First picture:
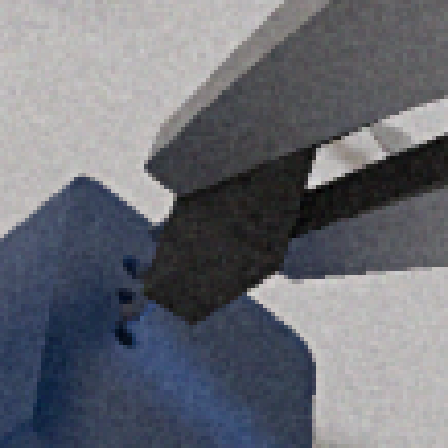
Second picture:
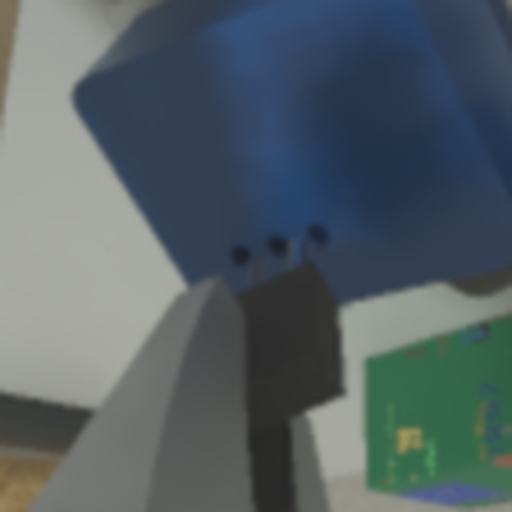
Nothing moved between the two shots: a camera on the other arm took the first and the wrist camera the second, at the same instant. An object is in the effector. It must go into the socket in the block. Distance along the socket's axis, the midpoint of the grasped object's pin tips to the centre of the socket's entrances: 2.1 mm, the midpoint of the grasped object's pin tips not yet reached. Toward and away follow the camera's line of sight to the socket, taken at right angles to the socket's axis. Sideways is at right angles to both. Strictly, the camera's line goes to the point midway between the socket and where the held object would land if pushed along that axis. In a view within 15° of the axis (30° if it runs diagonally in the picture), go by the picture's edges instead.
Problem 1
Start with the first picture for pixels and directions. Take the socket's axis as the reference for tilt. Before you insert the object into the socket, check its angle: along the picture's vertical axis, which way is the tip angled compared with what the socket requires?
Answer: Up
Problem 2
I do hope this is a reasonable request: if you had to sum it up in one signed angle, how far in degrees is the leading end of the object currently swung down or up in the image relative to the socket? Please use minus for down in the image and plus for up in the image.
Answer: +2°
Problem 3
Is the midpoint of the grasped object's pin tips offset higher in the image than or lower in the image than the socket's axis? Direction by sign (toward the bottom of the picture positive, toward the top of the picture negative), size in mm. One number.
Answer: -1
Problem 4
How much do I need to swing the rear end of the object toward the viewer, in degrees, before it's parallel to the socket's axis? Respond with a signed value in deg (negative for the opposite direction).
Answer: -20
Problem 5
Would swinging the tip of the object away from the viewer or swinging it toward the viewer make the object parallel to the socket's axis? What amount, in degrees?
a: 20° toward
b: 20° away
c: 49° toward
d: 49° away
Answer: a
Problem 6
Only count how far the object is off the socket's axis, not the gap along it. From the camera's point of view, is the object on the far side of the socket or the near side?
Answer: The far side
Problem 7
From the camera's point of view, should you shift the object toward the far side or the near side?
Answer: The near side
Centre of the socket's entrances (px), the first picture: (129,300)
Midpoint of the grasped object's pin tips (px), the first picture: (143,274)
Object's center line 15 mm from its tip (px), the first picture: (226,218)
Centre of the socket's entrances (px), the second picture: (277,246)
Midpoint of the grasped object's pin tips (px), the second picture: (256,264)
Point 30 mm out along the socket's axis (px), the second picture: (169,433)
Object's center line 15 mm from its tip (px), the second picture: (255,351)
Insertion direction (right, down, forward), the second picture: [0.35, -0.59, 0.73]
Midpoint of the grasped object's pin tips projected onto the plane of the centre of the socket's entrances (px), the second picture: (263,253)
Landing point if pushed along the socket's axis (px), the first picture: (128,285)
